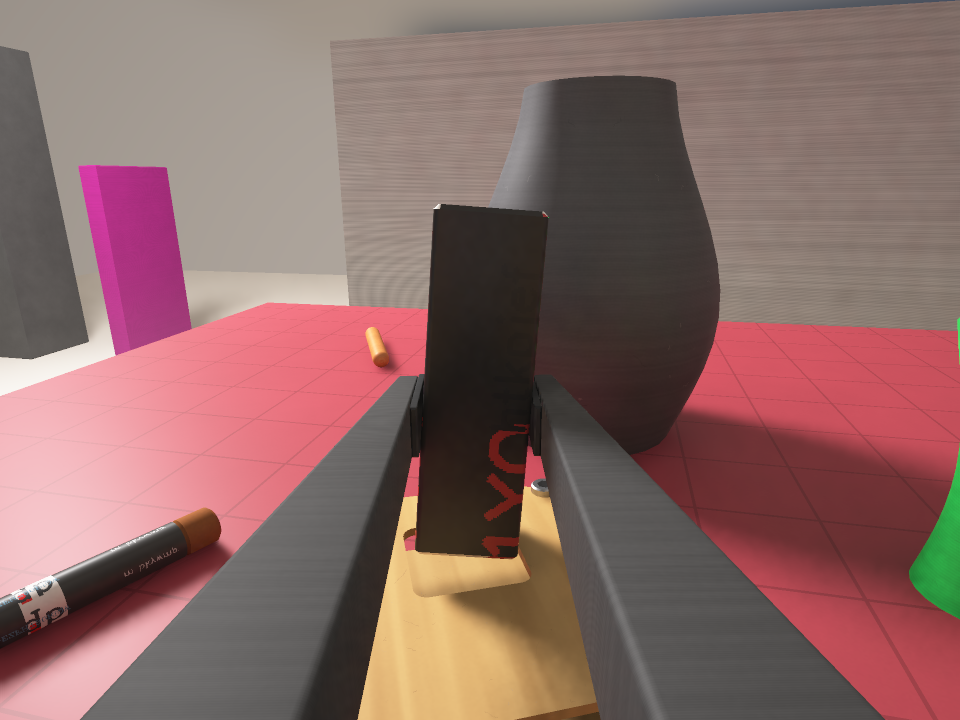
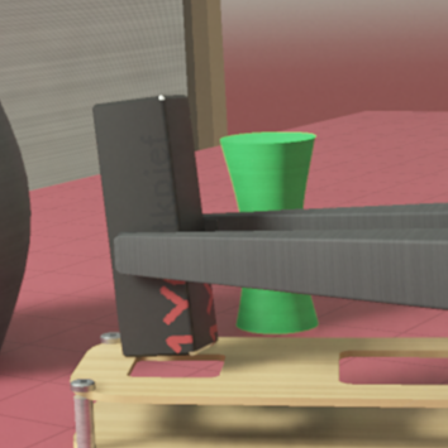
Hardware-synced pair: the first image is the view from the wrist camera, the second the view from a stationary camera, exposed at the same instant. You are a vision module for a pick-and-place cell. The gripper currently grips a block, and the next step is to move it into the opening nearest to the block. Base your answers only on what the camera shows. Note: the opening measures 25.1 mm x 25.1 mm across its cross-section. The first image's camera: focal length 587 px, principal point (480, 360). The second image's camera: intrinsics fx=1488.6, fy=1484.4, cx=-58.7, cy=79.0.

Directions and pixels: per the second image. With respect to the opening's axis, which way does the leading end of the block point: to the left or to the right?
Right
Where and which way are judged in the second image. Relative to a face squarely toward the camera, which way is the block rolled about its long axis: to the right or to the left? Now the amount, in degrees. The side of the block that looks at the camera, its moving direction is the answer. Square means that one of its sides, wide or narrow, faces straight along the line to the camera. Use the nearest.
Left, 21°
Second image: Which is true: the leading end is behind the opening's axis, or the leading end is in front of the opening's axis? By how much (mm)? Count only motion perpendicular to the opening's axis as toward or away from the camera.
Behind, 1.1 mm
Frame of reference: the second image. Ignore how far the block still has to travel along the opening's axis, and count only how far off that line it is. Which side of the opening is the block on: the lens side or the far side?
the far side
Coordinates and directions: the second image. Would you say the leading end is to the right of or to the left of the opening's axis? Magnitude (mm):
Left, 1.3 mm
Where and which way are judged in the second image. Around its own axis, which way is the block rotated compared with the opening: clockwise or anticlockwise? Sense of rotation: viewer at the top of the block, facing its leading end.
Clockwise
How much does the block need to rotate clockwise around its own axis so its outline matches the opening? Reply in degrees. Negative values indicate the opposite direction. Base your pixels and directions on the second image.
-12
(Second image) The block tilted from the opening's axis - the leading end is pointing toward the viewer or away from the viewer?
Toward
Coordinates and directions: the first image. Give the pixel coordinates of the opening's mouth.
(464, 553)
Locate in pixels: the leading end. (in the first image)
(466, 534)
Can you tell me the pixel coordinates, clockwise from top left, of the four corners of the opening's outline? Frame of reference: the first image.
(401, 529), (503, 516), (535, 580), (414, 599)
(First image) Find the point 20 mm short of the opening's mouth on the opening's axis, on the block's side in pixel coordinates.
(462, 472)
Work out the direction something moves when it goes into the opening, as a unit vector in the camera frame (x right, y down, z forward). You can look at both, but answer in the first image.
[0.01, 0.96, 0.29]
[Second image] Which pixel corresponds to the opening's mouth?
(176, 365)
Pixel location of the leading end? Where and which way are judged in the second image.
(171, 350)
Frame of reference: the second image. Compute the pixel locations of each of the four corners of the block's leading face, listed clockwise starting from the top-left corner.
(125, 358), (150, 346), (215, 343), (193, 355)
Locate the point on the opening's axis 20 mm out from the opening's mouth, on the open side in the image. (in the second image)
(172, 294)
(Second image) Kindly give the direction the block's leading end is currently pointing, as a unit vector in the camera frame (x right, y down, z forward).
[0.12, 0.99, -0.05]
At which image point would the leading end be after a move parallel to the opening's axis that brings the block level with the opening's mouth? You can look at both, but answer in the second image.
(172, 364)
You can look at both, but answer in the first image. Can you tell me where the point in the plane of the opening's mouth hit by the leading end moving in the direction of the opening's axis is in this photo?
(466, 549)
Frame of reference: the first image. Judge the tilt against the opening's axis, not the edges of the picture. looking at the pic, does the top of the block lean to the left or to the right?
right
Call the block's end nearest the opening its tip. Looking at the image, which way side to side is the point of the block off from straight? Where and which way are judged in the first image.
Left
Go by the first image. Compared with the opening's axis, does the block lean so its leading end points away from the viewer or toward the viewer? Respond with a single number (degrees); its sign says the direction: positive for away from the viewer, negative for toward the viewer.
-6
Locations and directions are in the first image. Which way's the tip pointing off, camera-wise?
Toward the camera.
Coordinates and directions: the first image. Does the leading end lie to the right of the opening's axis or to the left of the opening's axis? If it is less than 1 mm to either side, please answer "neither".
neither
